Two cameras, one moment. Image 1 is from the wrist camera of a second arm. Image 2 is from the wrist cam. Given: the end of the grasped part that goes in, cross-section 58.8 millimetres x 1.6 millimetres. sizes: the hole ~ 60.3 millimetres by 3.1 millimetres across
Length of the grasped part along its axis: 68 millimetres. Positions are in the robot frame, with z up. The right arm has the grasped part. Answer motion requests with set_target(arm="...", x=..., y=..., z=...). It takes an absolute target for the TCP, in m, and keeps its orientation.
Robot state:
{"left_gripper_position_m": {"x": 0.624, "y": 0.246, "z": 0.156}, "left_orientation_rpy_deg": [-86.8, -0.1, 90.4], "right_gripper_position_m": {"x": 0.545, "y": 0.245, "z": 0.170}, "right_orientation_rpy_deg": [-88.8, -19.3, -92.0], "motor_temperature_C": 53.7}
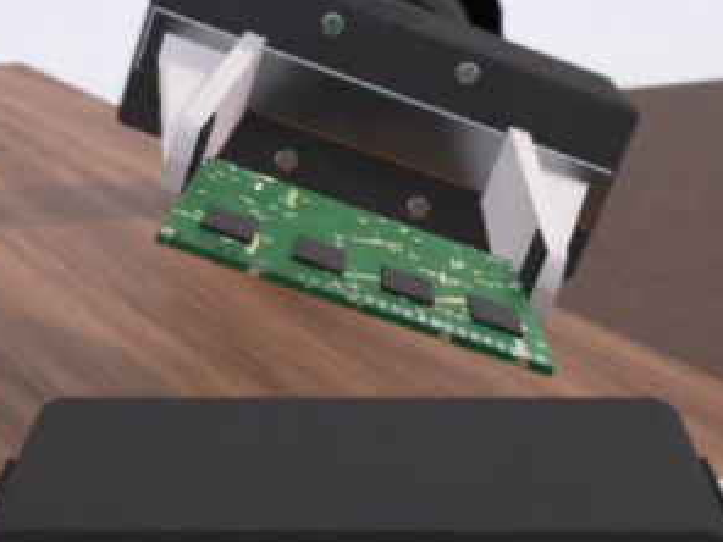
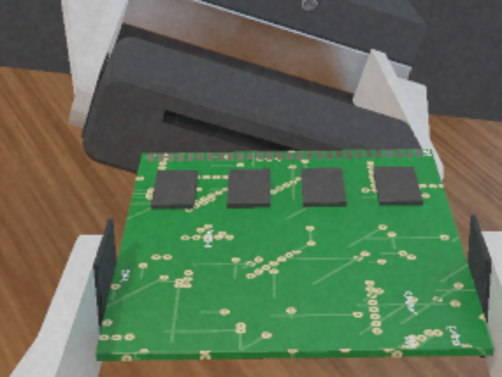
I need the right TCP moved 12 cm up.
set_target(arm="right", x=0.545, y=0.245, z=0.290)
